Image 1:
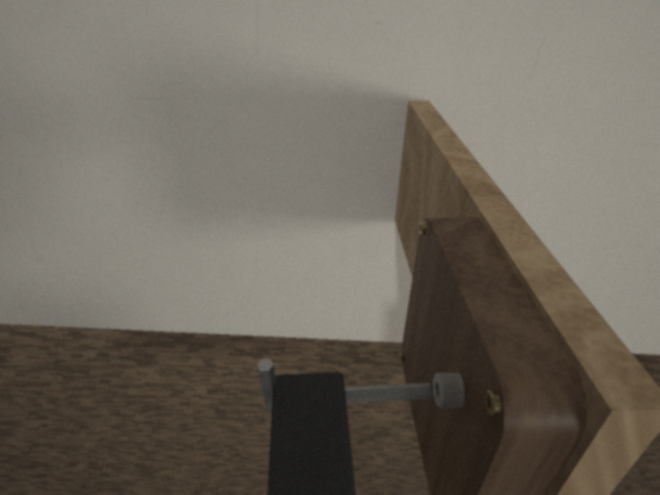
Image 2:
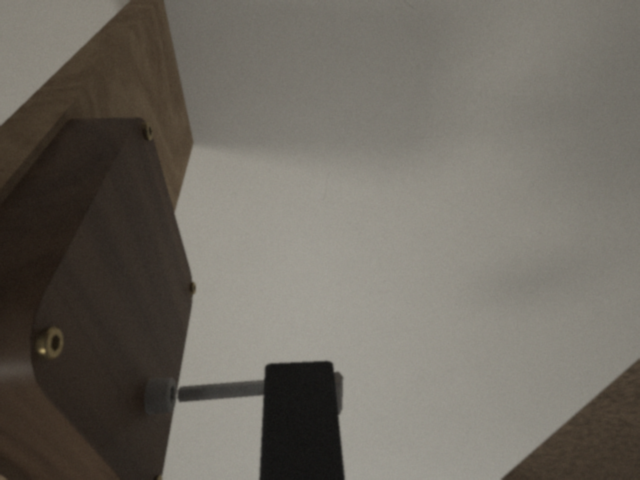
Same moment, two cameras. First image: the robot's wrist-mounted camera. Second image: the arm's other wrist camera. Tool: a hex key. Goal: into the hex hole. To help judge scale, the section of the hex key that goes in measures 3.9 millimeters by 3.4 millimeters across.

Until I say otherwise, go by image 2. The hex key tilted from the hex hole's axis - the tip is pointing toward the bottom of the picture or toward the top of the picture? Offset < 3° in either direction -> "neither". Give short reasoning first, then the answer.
Tip at [179, 394]
30 mm back along its center line: [294, 385]
If it were straight, that would be at [294, 385]
The difference has a component of 0.6 px toward the top of the picture
At about 4.01 px/mm, that's 0.6 / 4.01 = 0.1 mm
Its rear end leans asin(0.1 / 30) = 0° that way
Answer: neither
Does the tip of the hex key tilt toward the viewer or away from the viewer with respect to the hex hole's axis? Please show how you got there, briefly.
If it were straight, the hex key would be seen about 76° from end-on
It's seen about 74° from end-on
Its rear end leans 76 - 74 = 2° toward the viewer, so its tip points away from the viewer
Answer: away
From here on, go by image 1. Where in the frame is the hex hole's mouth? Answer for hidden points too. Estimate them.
[437, 390]
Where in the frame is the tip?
[430, 390]
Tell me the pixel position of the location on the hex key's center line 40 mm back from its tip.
[275, 398]
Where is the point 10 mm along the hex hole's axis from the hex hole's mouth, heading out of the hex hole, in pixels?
[398, 391]
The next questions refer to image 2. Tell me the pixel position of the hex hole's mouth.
[172, 394]
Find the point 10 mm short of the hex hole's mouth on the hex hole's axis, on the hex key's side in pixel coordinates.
[211, 391]
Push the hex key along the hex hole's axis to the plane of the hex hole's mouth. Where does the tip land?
[172, 394]
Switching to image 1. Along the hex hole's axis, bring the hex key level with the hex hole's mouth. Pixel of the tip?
[437, 390]
